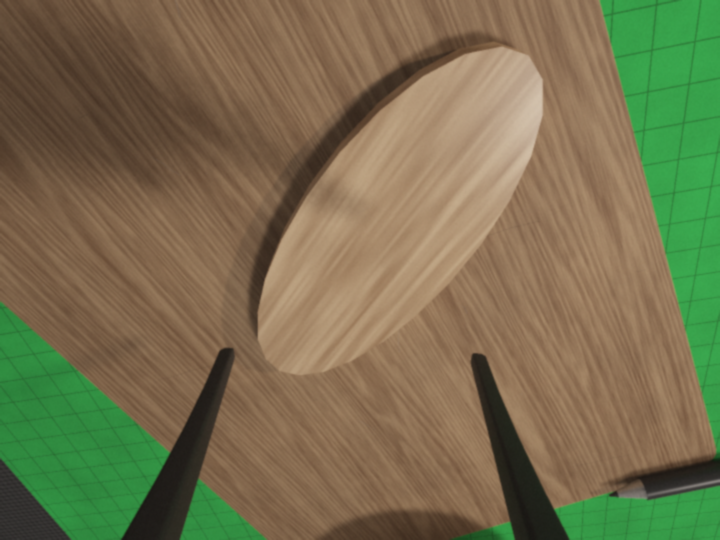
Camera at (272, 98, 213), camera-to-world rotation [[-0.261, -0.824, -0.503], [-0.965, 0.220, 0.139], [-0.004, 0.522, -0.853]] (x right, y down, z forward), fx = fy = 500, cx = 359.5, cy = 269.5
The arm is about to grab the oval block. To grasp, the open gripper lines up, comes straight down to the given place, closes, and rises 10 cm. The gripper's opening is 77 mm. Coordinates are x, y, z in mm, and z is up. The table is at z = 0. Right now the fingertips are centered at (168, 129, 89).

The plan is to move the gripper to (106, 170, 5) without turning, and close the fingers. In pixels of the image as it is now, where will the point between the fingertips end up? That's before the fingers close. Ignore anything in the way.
(314, 350)

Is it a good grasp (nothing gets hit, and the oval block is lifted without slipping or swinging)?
No.
